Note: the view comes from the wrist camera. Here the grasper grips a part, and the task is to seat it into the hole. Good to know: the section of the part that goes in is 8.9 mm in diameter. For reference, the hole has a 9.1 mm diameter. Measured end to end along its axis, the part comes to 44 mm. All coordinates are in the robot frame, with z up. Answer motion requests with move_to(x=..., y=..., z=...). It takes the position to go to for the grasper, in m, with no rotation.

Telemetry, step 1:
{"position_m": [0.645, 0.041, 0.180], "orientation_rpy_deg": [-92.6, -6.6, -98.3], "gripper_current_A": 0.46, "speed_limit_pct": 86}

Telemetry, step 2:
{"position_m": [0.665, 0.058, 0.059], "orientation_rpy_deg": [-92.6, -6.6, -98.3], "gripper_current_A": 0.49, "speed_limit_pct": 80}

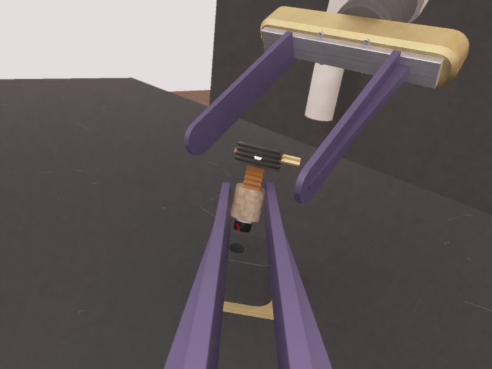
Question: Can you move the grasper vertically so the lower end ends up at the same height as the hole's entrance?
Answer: move_to(x=0.665, y=0.058, z=0.047)
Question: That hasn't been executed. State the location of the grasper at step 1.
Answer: [0.645, 0.041, 0.180]
